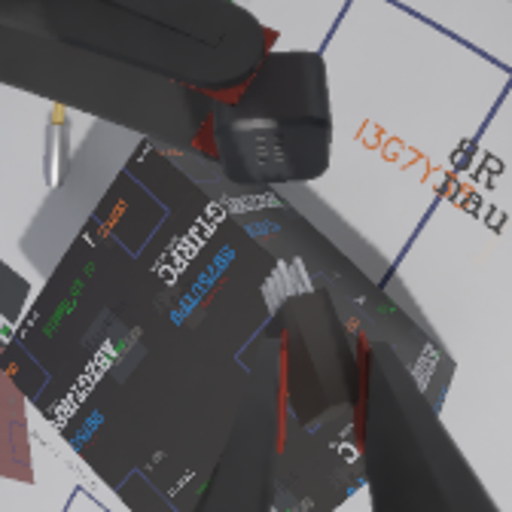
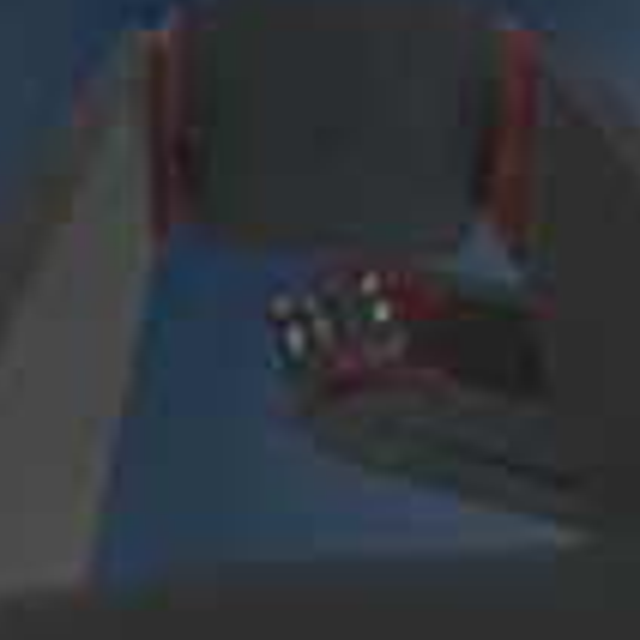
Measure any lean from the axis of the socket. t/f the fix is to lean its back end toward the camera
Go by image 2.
true
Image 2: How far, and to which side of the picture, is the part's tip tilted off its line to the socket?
4° to the left
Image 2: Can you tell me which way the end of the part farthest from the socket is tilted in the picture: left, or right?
Right
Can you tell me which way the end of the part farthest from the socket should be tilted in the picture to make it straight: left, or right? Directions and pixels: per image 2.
Left
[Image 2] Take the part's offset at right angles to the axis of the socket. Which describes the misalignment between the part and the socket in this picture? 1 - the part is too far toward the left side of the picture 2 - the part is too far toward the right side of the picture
1
